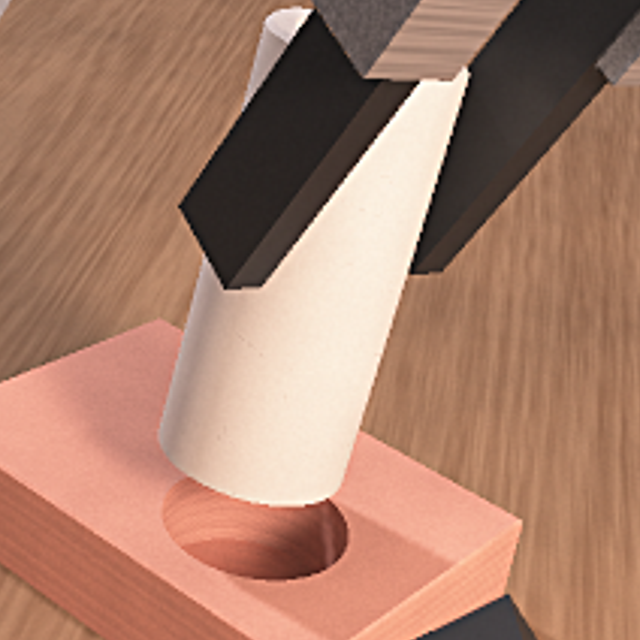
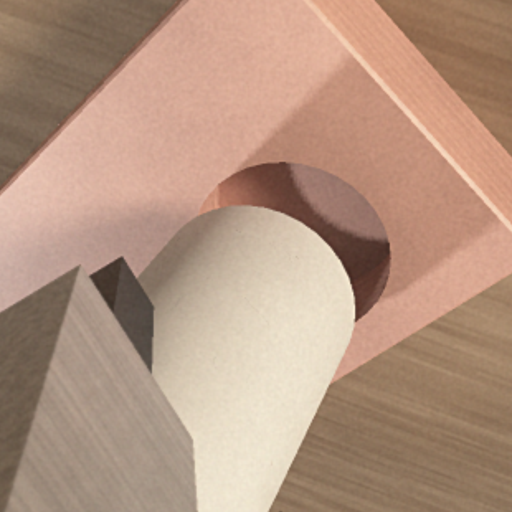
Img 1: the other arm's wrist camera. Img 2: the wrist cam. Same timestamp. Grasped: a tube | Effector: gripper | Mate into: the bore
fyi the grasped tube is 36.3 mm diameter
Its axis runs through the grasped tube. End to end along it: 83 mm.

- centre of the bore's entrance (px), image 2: (289, 254)
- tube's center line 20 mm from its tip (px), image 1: (277, 361)
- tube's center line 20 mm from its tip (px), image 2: (215, 359)
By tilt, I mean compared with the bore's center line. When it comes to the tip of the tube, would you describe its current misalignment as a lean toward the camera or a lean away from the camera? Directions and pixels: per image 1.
Toward
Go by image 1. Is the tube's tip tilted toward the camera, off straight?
Yes.
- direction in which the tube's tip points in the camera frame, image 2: [0.36, -0.53, 0.76]
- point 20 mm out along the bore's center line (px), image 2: (264, 315)
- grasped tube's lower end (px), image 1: (250, 453)
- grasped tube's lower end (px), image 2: (253, 302)
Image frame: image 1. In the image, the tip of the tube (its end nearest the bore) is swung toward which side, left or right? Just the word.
left
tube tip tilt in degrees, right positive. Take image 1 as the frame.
-5
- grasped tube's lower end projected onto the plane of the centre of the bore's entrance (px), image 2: (269, 264)
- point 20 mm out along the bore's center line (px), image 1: (271, 433)
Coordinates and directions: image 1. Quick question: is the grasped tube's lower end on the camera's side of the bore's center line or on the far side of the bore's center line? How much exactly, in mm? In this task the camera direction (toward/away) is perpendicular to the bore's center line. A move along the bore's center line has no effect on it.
3.1 mm to the far side
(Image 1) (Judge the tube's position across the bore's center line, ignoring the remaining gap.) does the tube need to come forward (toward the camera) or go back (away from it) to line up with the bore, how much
forward, 3.1 mm
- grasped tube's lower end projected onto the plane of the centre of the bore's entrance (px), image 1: (240, 508)
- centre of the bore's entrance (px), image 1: (255, 520)
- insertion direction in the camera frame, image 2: [0.30, -0.62, 0.72]
